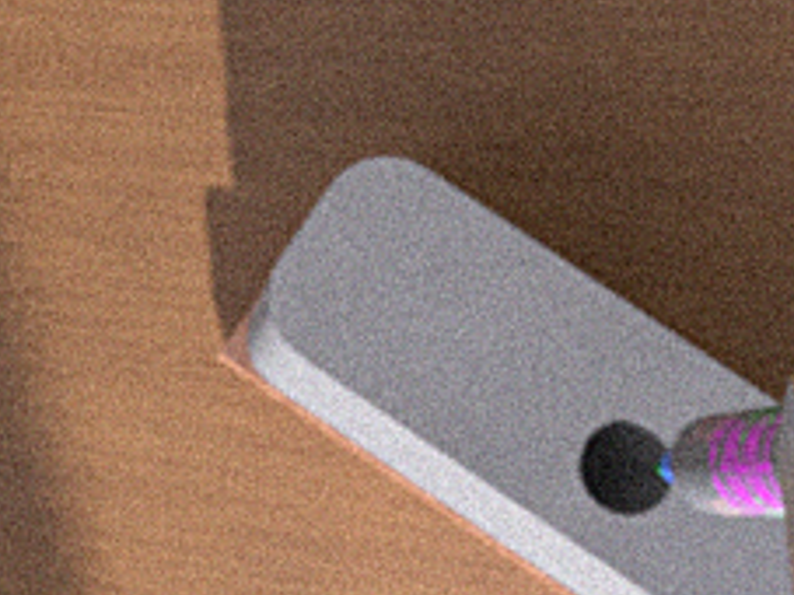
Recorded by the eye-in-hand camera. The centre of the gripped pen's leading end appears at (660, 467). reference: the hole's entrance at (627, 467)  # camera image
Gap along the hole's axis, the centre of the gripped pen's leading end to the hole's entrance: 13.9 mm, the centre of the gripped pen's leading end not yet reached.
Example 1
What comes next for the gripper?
It's lined up and straight, so guide it straight in.
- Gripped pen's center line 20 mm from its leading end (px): (719, 464)
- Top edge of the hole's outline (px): (622, 419)
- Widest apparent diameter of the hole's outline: 98 px
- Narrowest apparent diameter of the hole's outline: 94 px
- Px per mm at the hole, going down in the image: 8.1
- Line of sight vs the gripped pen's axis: 17.1 degrees
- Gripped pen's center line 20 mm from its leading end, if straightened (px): (717, 464)
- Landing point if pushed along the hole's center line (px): (627, 469)
